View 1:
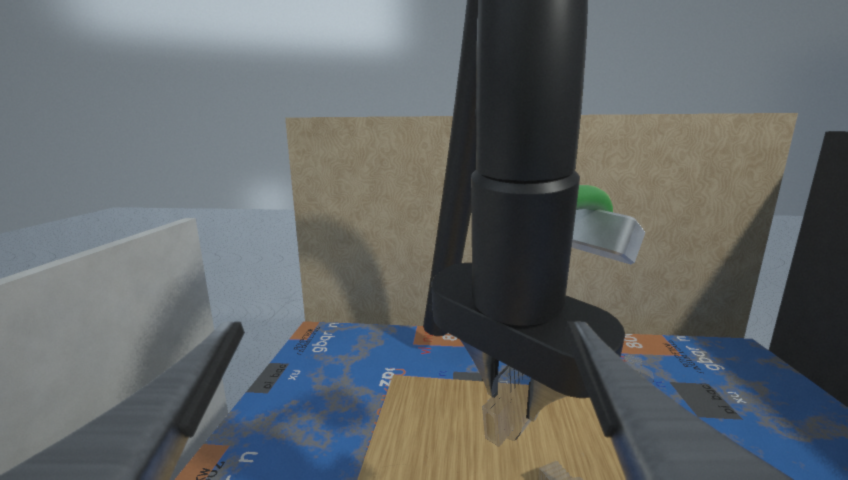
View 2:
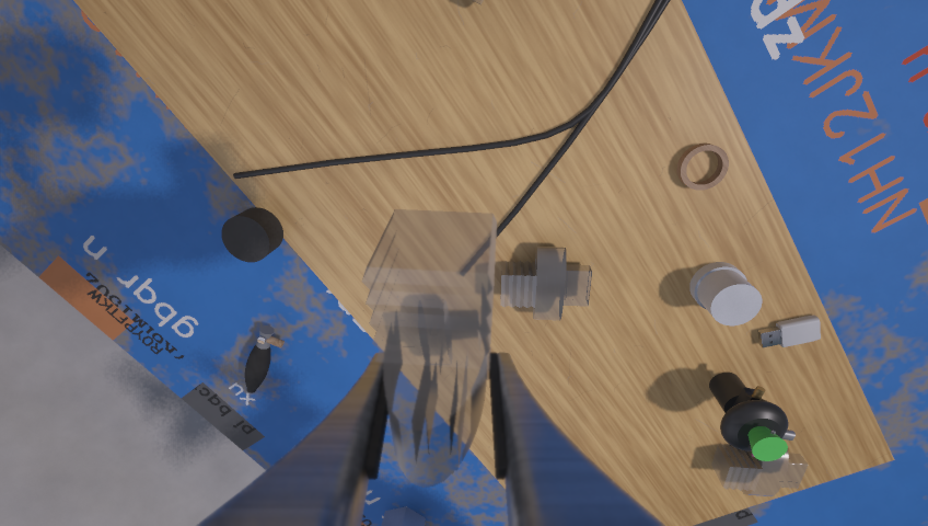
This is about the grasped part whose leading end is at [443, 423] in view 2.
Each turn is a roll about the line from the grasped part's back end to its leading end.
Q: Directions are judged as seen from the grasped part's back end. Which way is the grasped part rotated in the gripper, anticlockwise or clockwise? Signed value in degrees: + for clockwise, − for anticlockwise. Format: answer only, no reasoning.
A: 5.4

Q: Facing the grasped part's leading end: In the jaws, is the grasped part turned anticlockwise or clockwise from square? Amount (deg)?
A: Anticlockwise, 5.4 deg

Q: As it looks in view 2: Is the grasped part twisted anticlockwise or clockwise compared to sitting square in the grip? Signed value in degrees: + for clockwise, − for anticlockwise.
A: 5.4

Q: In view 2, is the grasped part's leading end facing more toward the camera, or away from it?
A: Away

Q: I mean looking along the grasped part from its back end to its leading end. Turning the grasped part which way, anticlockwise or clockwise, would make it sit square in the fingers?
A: Anticlockwise
